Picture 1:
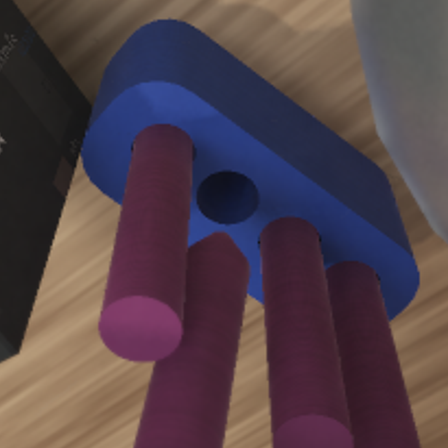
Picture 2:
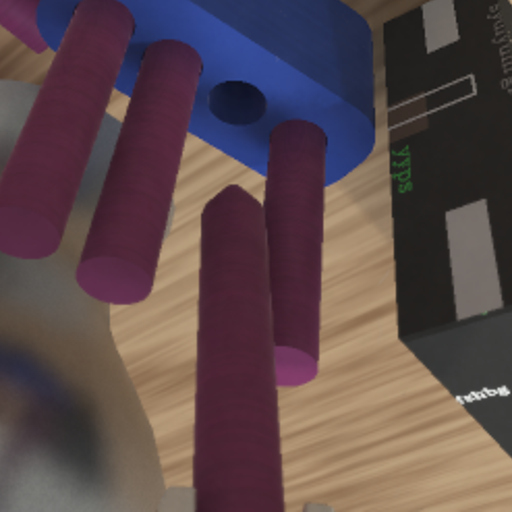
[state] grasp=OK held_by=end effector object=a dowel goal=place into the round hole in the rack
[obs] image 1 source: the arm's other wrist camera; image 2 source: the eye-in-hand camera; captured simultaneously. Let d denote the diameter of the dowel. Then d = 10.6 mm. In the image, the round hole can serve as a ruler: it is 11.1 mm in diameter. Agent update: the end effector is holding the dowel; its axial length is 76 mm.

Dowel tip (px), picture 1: (220, 239)
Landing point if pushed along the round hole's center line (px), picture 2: (244, 118)
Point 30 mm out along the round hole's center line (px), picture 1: (228, 306)

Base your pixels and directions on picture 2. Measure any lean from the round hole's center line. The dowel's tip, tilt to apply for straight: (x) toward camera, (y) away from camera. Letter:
x
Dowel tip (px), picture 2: (233, 191)
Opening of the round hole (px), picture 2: (237, 103)
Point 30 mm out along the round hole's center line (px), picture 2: (216, 231)

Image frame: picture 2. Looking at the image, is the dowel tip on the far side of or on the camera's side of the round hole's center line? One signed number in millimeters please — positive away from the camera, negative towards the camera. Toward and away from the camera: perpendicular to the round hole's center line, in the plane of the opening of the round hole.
3.5

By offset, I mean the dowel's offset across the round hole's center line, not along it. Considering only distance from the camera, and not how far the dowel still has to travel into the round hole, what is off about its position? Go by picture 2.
It is too far from the camera
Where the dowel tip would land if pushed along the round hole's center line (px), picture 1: (221, 179)
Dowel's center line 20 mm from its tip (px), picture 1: (201, 335)
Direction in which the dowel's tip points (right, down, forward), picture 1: [0.21, -0.53, 0.82]
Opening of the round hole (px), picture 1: (227, 198)
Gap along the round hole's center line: 18.3 mm

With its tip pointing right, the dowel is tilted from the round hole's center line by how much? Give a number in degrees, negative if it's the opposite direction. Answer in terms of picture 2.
-6

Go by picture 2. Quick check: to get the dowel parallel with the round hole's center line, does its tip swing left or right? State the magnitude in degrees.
6° right
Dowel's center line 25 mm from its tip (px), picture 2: (234, 305)
